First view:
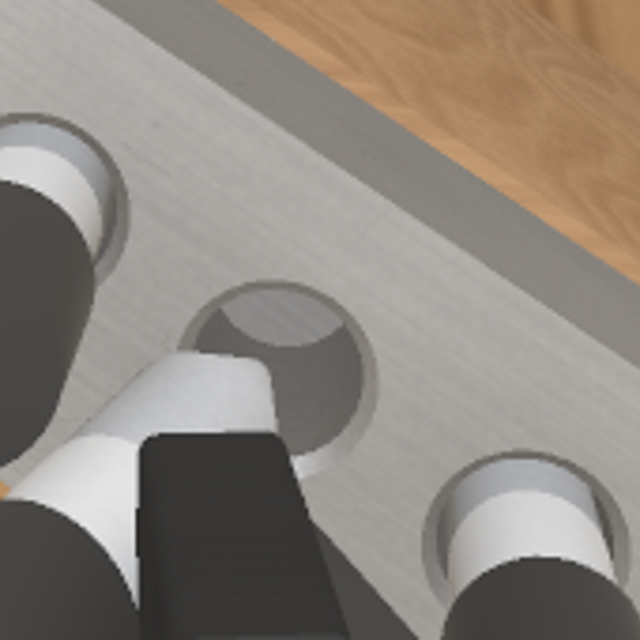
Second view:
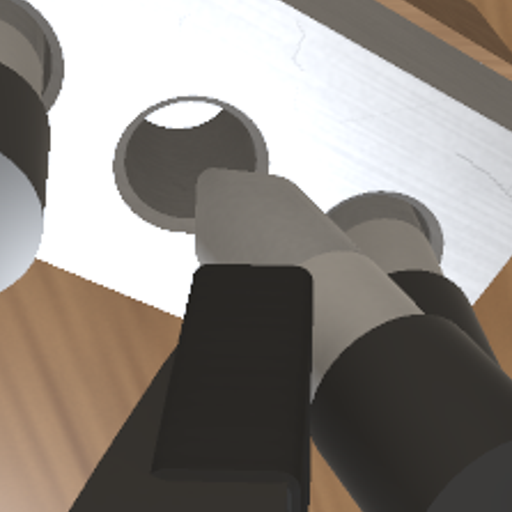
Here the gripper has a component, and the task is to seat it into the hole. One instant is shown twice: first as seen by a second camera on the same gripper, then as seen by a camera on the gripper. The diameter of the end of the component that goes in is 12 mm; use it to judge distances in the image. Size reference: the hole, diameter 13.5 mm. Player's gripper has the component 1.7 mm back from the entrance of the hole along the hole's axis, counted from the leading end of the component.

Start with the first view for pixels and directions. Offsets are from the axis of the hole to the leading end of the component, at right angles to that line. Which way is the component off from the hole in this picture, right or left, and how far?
Left, 1.8 mm
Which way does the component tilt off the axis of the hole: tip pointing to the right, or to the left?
Right
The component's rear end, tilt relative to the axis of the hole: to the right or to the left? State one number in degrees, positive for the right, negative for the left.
-17.2
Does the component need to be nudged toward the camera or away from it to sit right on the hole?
Away from it
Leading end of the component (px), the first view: (252, 377)
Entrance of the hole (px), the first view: (275, 380)
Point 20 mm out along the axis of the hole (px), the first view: (263, 505)
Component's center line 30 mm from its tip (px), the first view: (82, 561)
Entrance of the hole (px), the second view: (191, 167)
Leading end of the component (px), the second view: (210, 181)
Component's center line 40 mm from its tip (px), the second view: (411, 415)
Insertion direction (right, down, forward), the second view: [-0.18, -0.52, 0.84]
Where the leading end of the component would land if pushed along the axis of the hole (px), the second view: (209, 173)
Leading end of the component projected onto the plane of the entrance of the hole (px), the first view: (253, 368)
